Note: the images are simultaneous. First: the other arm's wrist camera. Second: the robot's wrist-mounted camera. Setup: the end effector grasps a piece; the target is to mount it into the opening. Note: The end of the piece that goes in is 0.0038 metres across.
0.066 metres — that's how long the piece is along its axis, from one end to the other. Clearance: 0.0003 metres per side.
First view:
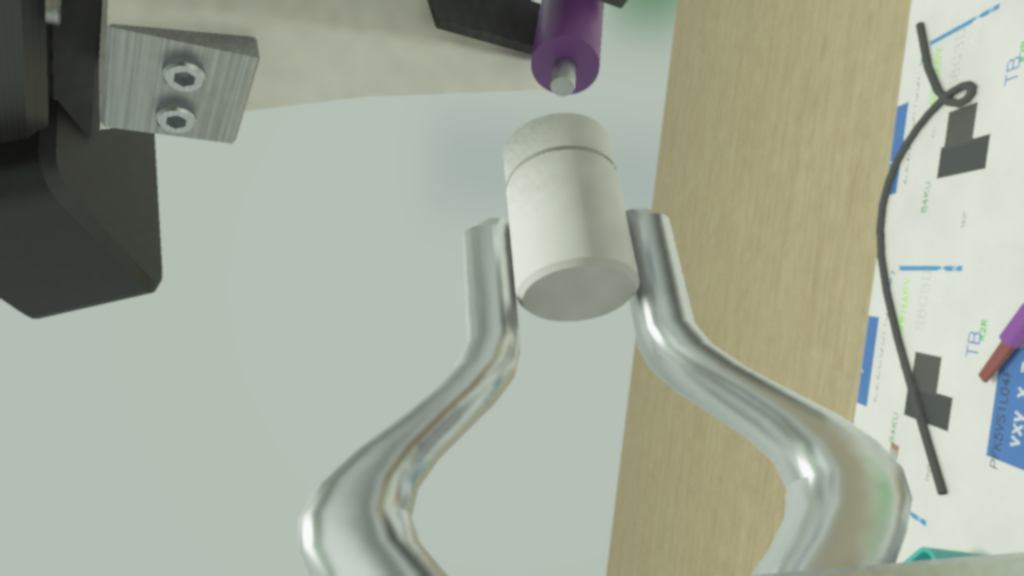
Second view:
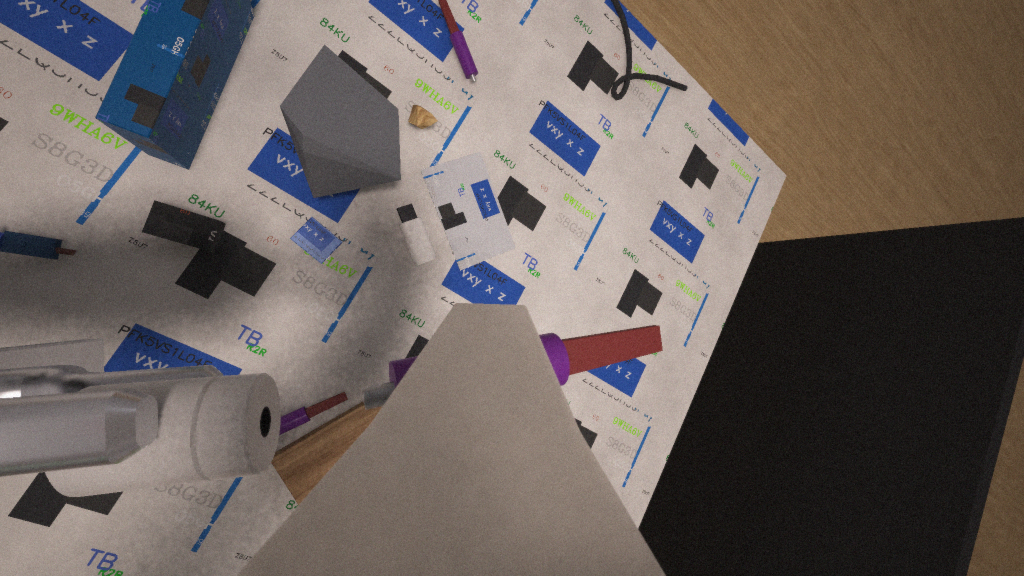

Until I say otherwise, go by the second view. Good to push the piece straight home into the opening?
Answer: Not yet. Tilt the piece's back end 7° toward the bottom of the picture and 10° toward the viewer, pivoting on its leading end. Shift the piece 0.002 m toward the bottom of the picture and 0.002 m toward the viewer. Then guide it straight in.
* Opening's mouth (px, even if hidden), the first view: [556, 150]
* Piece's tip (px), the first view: [562, 87]
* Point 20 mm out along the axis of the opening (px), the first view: [542, 55]
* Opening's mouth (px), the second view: [265, 421]
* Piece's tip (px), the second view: [363, 398]
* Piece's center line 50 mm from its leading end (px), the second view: [602, 349]
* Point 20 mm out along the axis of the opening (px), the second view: [396, 408]
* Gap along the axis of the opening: 0.015 m
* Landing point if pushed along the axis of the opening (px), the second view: [271, 407]
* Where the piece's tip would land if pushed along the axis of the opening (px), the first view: [574, 157]
